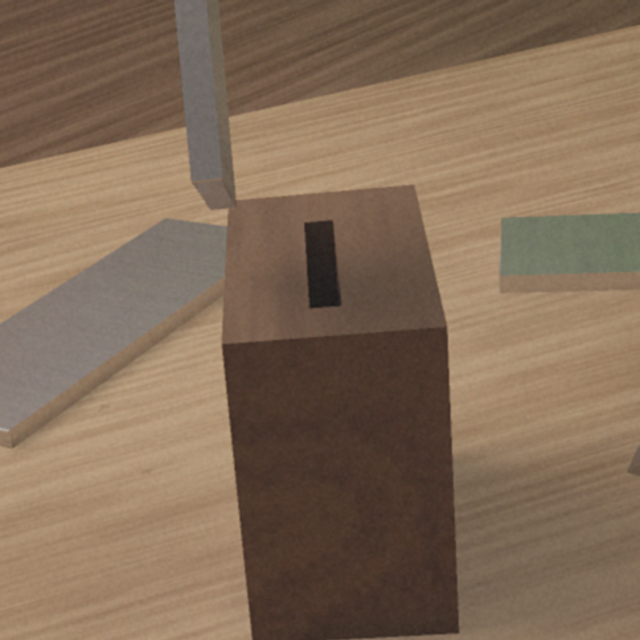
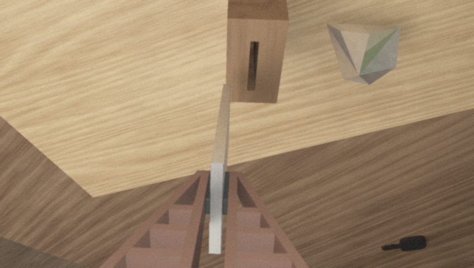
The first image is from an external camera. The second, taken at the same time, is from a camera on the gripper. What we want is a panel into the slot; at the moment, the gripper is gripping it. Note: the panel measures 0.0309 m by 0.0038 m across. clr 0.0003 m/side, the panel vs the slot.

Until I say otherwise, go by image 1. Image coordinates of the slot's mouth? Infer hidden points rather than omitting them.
(321, 261)

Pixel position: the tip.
(215, 196)

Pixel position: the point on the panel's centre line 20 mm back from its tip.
(201, 40)

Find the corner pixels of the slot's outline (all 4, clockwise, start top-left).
(303, 222), (333, 219), (342, 306), (309, 308)

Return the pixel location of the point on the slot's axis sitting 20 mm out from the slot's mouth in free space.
(311, 124)

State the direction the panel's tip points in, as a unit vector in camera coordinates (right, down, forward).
[0.09, 1.00, -0.01]

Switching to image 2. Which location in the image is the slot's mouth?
(252, 67)

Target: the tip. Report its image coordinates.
(226, 113)

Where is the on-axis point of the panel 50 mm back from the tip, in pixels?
(222, 150)

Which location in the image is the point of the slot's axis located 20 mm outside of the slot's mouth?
(253, 93)

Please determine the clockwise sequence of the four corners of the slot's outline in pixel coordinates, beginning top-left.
(250, 41), (259, 41), (254, 90), (246, 90)

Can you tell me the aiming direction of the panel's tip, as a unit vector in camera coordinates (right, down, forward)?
[0.01, -0.36, 0.93]

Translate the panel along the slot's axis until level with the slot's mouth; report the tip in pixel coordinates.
(226, 91)

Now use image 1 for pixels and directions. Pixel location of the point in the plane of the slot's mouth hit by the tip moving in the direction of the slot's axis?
(227, 318)

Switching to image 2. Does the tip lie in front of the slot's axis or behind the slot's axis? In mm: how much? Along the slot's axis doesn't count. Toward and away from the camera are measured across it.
Behind, 16.2 mm

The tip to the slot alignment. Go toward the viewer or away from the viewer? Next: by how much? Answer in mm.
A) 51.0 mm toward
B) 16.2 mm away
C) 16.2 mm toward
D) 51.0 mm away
C

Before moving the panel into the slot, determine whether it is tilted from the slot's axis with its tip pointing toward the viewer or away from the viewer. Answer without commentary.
Away

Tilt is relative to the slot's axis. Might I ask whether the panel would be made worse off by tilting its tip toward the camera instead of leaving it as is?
No

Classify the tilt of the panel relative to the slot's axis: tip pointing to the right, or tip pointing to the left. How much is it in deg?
0°

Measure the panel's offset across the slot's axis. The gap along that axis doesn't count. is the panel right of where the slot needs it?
no

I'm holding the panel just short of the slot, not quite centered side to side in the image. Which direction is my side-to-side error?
Leftward.
